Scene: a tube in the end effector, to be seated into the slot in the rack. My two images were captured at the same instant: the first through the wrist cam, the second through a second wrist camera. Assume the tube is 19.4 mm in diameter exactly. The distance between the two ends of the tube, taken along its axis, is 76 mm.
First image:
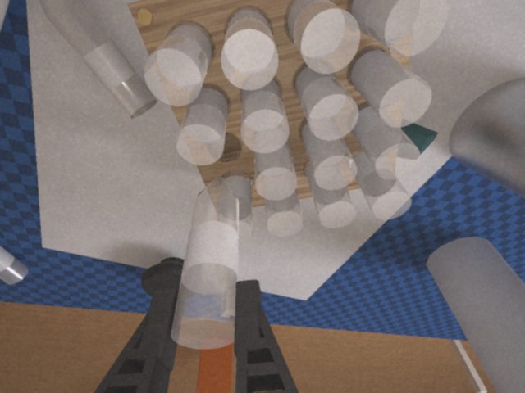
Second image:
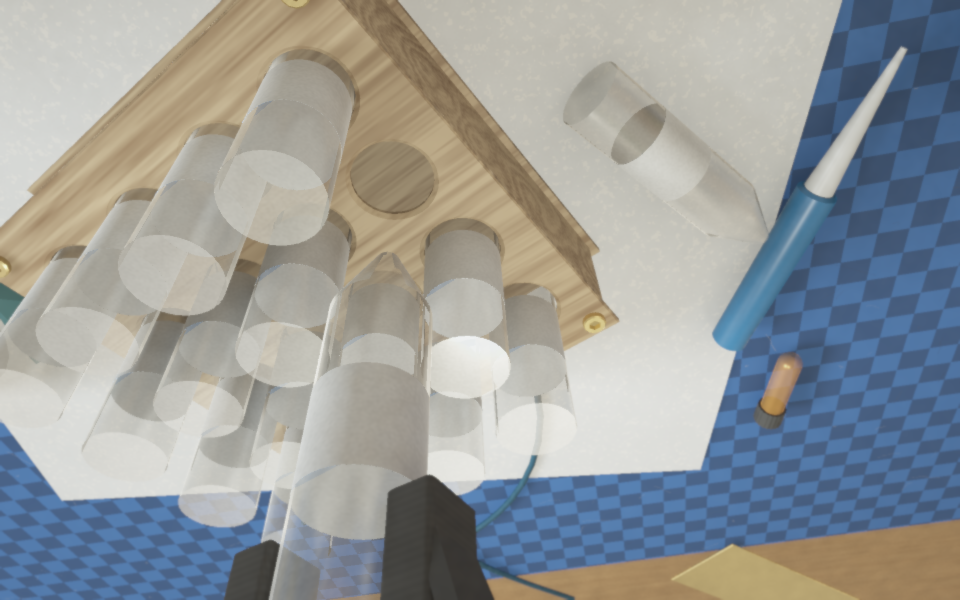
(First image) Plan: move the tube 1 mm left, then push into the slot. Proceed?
Not yet. That move goes the wrong way. Move the tube 1 mm right. Then guide it straight in.
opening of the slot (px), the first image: [224, 148]
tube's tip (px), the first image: [219, 180]
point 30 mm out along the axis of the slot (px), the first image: [221, 179]
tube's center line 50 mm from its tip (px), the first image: [211, 263]
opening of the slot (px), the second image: [392, 181]
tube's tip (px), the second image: [388, 261]
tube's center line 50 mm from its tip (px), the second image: [363, 464]
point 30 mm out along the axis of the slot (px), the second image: [383, 256]
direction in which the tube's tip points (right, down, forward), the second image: [-0.03, -0.66, 0.75]
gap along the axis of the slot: 31 mm
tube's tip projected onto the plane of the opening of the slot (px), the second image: [396, 182]
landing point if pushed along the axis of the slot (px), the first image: [223, 147]
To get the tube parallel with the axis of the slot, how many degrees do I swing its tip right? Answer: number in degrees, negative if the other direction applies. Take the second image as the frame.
-1
